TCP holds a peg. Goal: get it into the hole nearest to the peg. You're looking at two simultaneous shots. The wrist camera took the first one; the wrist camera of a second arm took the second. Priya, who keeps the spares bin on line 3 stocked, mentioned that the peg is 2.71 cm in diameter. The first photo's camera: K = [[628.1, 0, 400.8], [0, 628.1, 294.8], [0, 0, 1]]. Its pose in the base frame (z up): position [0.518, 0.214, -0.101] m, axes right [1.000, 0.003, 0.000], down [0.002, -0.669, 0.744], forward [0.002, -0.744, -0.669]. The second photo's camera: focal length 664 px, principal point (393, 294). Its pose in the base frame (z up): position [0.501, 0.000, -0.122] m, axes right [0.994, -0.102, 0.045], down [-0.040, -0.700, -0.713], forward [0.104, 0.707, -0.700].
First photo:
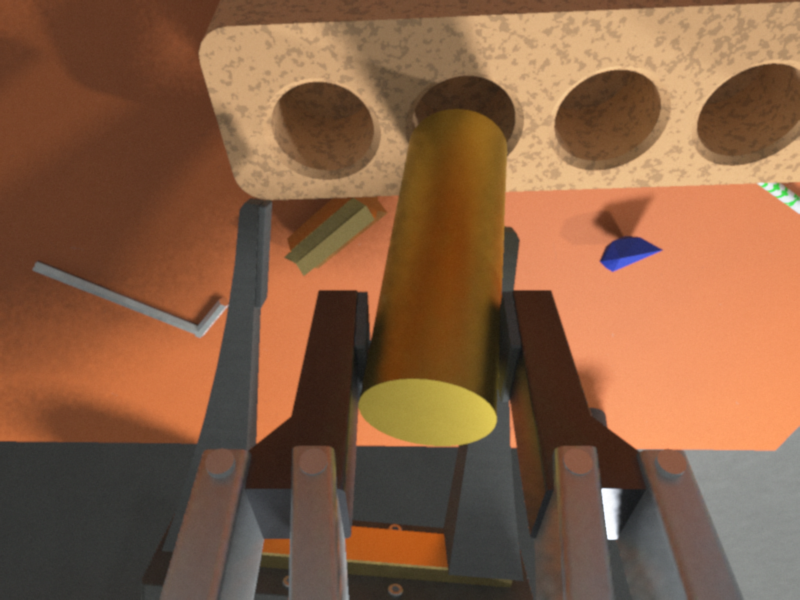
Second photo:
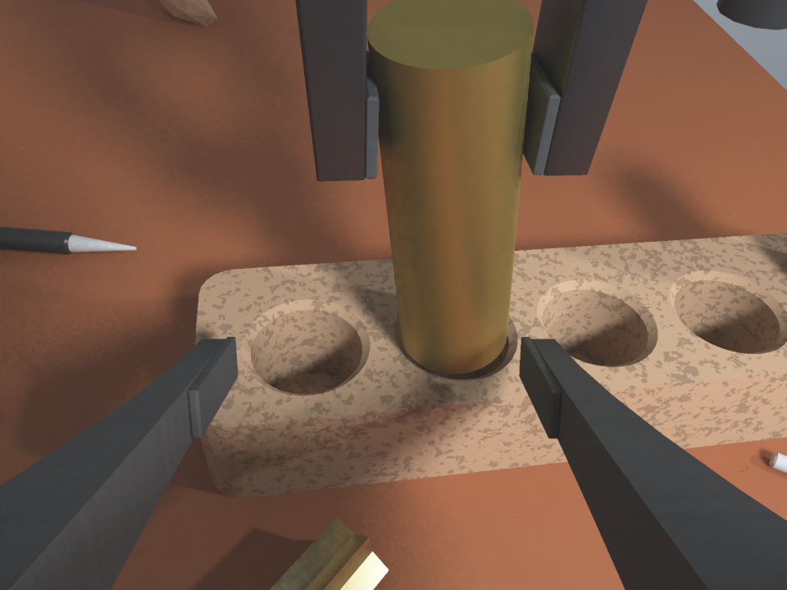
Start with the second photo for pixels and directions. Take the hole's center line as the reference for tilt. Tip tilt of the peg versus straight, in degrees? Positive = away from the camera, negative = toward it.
+6°

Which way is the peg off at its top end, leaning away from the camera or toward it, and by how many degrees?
Toward the camera, 6°

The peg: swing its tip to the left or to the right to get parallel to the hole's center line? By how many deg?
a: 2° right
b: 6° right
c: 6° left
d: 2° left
c

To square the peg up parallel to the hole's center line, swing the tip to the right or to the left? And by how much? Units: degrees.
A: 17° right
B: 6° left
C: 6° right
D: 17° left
B

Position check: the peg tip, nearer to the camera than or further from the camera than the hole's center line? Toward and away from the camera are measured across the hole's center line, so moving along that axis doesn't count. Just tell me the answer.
Nearer

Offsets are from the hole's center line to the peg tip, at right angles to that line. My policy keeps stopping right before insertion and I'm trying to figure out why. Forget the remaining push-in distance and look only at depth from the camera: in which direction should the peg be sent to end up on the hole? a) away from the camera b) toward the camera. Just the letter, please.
a

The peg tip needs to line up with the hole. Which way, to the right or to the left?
Right
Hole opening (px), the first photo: (464, 127)
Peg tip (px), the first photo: (457, 151)
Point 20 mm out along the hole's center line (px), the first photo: (469, 171)
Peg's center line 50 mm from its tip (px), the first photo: (441, 292)
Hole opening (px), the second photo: (456, 332)
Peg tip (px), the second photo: (453, 329)
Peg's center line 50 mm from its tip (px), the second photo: (451, 175)
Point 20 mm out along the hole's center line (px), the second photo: (465, 277)
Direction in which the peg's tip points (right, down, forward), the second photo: [0.08, 0.65, 0.75]
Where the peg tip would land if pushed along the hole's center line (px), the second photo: (451, 343)
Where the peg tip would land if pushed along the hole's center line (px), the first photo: (456, 139)

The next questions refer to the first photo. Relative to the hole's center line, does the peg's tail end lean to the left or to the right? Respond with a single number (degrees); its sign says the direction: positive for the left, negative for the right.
+8
